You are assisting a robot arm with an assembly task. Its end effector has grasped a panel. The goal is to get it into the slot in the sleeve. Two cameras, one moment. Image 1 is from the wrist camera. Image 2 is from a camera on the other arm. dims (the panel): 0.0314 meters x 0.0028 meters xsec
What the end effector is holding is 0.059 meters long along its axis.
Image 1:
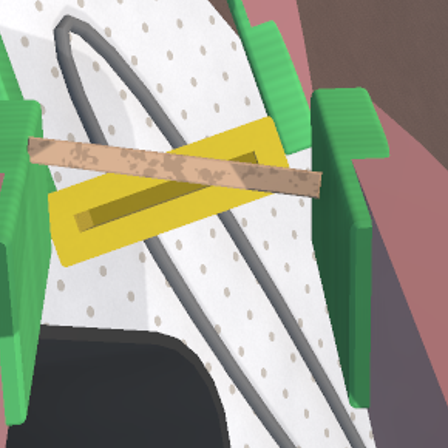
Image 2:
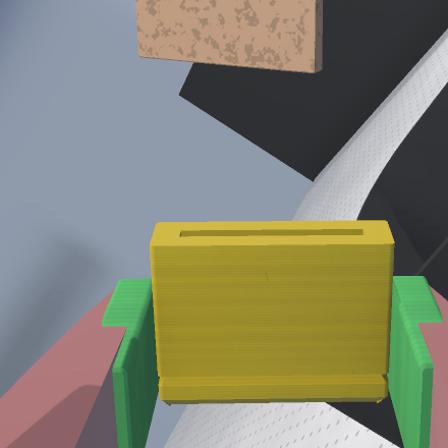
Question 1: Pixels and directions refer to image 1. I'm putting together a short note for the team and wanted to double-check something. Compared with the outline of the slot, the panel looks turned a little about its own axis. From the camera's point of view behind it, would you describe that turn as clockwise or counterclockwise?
Clockwise

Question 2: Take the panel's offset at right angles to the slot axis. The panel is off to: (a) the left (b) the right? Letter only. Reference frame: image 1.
b

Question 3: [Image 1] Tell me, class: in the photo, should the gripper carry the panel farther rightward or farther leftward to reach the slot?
It should carry it farther leftward.

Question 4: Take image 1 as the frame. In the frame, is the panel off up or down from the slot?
up

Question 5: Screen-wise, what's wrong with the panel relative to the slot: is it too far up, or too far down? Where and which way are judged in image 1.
It's too far up on the screen.

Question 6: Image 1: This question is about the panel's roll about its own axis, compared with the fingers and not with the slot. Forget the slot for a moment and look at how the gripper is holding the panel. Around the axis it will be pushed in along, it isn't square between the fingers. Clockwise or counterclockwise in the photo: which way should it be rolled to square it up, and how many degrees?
counterclockwise, 9.3 degrees
